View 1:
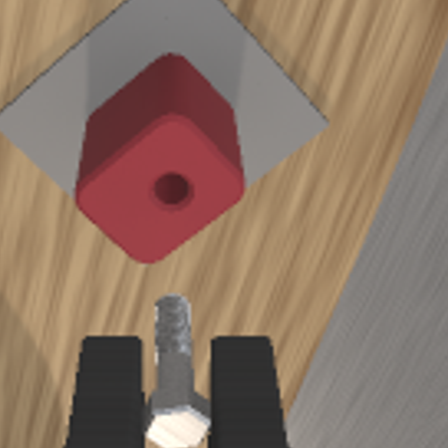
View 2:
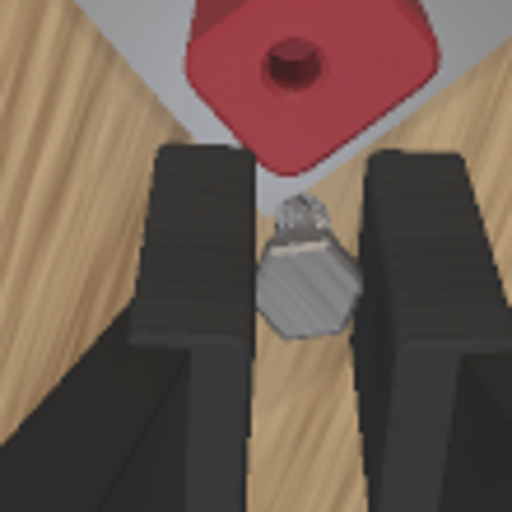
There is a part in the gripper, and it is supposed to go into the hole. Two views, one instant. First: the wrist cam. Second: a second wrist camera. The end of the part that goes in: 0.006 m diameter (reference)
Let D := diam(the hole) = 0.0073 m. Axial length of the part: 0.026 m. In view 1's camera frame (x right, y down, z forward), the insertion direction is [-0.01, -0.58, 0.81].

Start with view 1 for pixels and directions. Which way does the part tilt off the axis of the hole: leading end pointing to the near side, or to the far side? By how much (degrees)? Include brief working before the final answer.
Leading end at [172, 305]
20 mm back along its center line: [175, 397]
If it were straight, that would be at [173, 382]
The difference has a component of 16.6 px to the far side
At about 5.12 px/mm, that's 16.6 / 5.12 = 3.2 mm
Its back end leans asin(3.2 / 20) = 9° that way, so its leading end points to the near side
Answer: near side, 9 deg
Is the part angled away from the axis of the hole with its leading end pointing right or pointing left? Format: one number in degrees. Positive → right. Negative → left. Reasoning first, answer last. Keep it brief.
Leading end at [172, 305]
20 mm back along its center line: [175, 397]
If it were straight, that would be at [173, 382]
The difference has a component of 2.2 px right
At about 6.67 px/mm, that's 2.2 / 6.67 = 0.3 mm
Its back end leans asin(0.3 / 20) = 1° that way, so its leading end points left
Answer: -1
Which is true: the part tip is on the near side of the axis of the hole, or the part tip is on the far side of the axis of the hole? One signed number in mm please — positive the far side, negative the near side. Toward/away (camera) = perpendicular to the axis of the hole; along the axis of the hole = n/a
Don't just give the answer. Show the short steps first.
View 1: leading end at [172, 305], hole at [171, 191]
View 2: leading end at [302, 218], hole at [294, 70]
Let g be the gap along the axis, d the offset away from view 1's camera, and s the offset to the right in view 1
s ≈ -0.1 mm
In view 1 it looks 18.8 mm out along the axis: 0.47 g + 0.88 d = 18.8
In view 2 it looks 16.5 mm out along the axis: 0.32 g - 0.94 d - 0.1 s = 16.5
Solving: g = 44.5 mm, d = -2.4 mm
Answer: -2.4
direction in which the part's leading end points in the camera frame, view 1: [-0.03, -0.70, 0.71]
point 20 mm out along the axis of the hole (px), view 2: [297, 120]
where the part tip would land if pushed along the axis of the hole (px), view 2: [294, 87]
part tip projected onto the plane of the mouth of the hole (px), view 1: [171, 180]
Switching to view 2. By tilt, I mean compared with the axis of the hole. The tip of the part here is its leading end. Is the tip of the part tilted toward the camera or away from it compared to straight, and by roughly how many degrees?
Away from the camera, 9°
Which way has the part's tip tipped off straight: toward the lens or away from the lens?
Away from the lens, by 9°.
